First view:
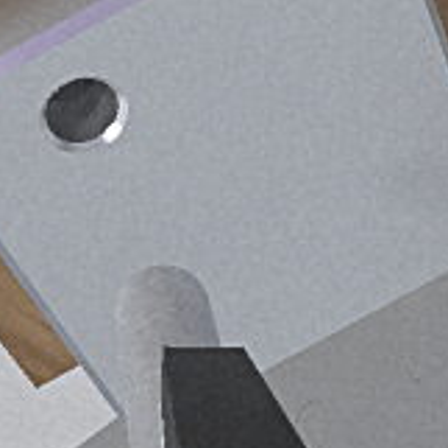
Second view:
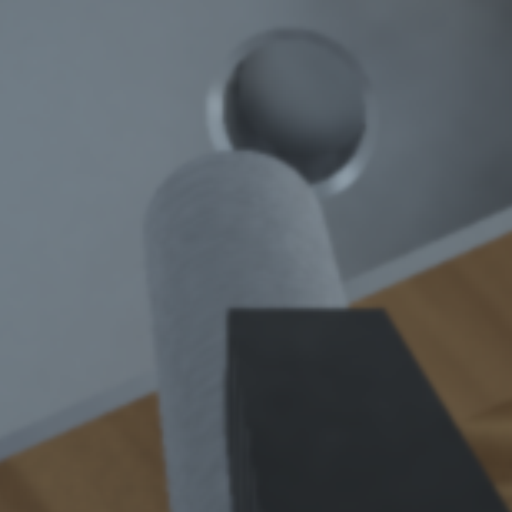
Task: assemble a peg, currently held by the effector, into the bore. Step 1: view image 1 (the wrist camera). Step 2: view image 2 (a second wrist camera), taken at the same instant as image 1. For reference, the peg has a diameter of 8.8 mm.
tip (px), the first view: (162, 308)
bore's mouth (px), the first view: (84, 115)
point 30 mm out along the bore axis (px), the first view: (158, 297)
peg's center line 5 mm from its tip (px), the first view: (168, 337)
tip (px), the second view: (233, 234)
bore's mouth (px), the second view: (292, 115)
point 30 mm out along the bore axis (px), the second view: (235, 228)
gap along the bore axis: 31 mm
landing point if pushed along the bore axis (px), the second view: (293, 114)
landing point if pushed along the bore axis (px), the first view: (83, 115)
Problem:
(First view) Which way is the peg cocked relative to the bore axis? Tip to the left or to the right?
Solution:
right
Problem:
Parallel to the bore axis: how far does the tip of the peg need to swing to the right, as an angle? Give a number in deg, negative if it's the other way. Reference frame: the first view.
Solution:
-6
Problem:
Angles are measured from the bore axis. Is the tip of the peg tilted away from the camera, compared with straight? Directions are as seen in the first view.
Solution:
Yes
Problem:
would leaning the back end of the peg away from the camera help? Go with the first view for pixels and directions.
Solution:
yes
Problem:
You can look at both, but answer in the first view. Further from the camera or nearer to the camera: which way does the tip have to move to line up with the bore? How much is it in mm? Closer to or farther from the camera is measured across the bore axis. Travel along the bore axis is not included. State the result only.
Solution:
0 mm
